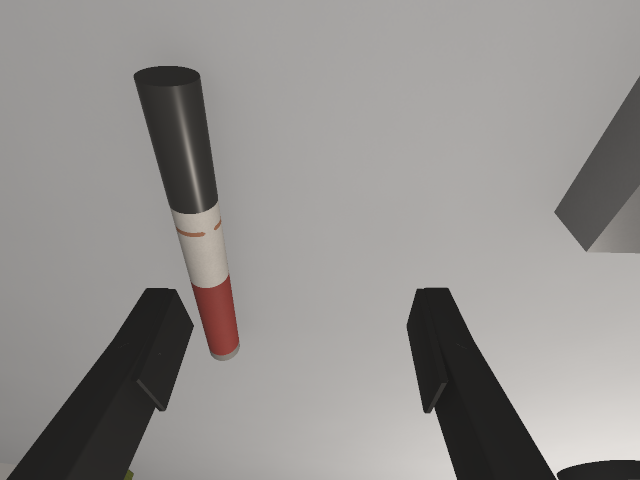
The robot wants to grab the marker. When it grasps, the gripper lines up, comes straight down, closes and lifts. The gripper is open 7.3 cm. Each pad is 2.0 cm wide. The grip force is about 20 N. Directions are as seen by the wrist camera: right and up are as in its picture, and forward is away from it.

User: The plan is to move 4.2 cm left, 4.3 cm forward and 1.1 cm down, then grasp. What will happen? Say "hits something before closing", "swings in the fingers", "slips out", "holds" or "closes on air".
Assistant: slips out

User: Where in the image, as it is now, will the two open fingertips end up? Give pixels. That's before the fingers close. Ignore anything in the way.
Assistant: (131, 313) and (291, 313)
